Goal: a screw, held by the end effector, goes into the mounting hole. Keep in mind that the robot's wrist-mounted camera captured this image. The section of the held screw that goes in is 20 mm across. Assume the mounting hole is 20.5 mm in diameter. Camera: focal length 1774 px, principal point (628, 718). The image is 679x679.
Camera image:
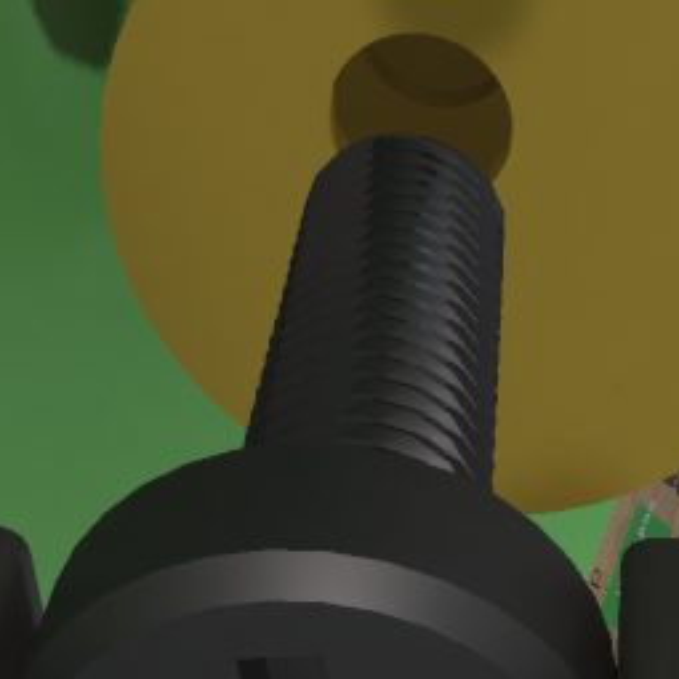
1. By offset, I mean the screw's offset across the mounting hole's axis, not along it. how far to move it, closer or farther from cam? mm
farther, 3.6 mm

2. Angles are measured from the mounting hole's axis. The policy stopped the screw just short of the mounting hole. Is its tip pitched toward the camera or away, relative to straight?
Its tip is pitched away from the camera.

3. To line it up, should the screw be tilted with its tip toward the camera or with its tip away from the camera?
Tilt it 3° with its tip toward the camera.

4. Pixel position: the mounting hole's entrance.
(420, 124)

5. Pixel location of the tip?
(405, 226)

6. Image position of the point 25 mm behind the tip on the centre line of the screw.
(385, 352)

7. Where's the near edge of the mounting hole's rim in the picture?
(437, 36)

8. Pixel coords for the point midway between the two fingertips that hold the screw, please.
(336, 652)

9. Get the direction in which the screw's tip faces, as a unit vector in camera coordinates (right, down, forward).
[-0.03, -0.65, 0.76]

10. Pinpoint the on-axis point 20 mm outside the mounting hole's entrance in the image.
(403, 210)

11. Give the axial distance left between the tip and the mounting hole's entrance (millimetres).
29.9

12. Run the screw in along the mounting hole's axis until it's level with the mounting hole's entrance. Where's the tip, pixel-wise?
(431, 95)

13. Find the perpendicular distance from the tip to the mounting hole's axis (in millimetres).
3.6
